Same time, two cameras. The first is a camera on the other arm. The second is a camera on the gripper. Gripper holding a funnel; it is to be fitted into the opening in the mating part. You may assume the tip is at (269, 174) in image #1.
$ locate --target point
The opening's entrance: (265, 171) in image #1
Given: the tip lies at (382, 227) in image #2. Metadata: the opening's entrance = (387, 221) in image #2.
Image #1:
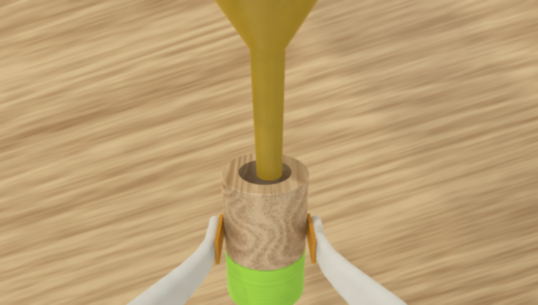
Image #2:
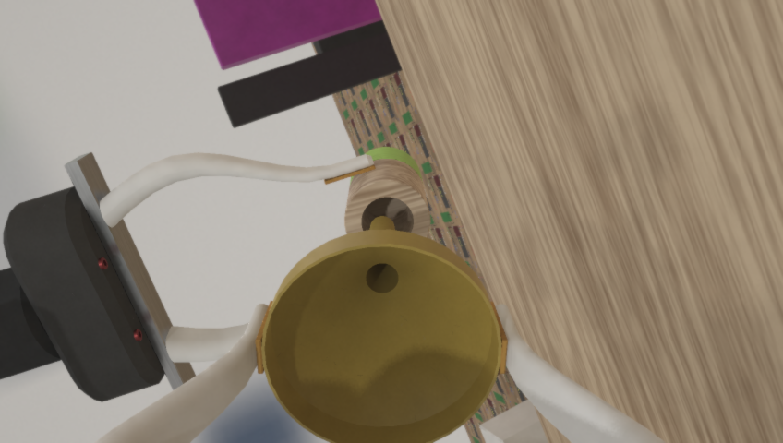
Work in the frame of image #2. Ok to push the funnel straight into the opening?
Yes. It's lined up and straight, so guide it straight in.
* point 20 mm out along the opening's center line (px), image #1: (264, 124)
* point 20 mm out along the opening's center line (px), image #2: (388, 240)
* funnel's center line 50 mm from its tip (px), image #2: (382, 279)
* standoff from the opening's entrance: 0.0 cm
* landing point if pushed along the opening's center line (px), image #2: (382, 227)
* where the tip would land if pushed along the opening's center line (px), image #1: (269, 174)
